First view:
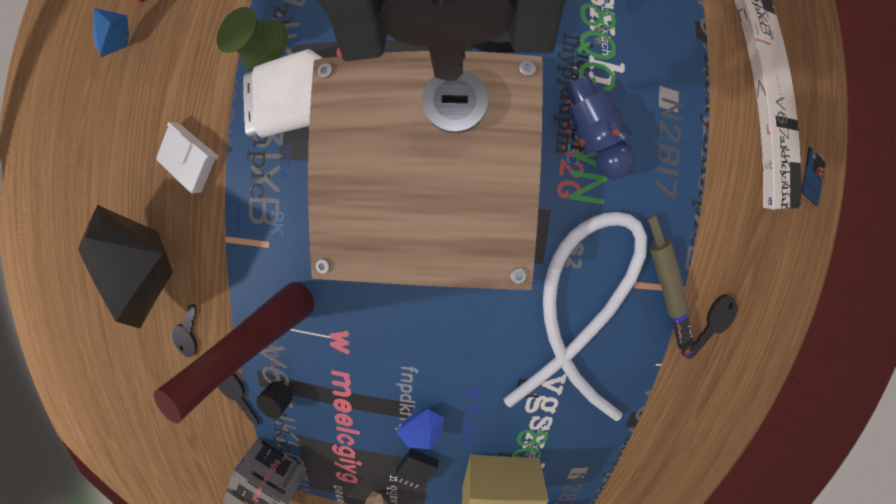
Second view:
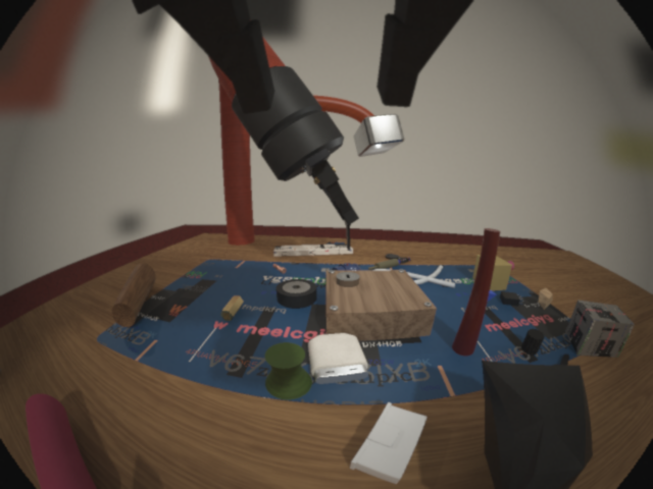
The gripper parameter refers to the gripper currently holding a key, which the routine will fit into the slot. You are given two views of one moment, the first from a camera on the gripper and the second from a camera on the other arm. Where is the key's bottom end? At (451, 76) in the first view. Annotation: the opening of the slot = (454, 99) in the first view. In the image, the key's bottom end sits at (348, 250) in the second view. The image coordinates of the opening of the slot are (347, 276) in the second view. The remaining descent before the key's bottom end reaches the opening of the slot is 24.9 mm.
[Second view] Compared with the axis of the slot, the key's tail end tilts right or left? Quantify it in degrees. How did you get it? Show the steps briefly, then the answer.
Tip at (348, 250)
20 mm back along its center line: (347, 227)
If it were straight, that would be at (349, 227)
The difference has a component of 1.5 px left
At about 1.16 px/mm, that's 1.5 / 1.16 = 1.3 mm
Its tail end leans asin(1.3 / 20) = 4° that way, so its tip points right
Final answer: left, 4°
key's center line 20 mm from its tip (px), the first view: (448, 43)
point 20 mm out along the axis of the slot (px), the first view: (452, 82)
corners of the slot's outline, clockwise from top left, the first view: (441, 95), (468, 95), (468, 103), (441, 103)
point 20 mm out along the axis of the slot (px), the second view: (348, 255)
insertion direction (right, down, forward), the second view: [0.00, 0.97, 0.26]
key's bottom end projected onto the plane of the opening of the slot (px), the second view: (347, 276)
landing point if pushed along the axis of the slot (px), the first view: (454, 98)
